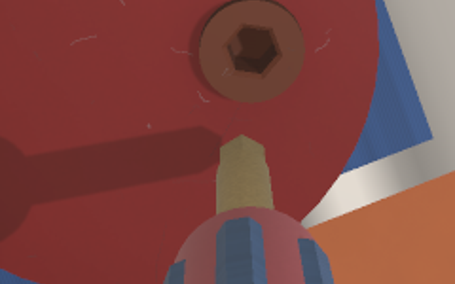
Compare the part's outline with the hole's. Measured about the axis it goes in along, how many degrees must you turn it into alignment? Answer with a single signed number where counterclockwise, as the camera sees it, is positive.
+19 degrees
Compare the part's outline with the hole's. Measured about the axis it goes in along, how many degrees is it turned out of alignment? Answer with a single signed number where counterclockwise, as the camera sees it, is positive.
-19 degrees
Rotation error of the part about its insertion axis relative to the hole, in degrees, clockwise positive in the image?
+19
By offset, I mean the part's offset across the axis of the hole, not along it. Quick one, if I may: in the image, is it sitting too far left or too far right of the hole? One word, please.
left
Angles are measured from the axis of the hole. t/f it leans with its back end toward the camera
true
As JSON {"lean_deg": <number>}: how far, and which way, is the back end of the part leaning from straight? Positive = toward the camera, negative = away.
{"lean_deg": 4}
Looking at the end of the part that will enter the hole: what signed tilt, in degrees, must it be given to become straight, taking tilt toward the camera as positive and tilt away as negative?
4°
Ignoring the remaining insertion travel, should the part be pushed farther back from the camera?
No.
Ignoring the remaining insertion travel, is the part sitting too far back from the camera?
Yes.
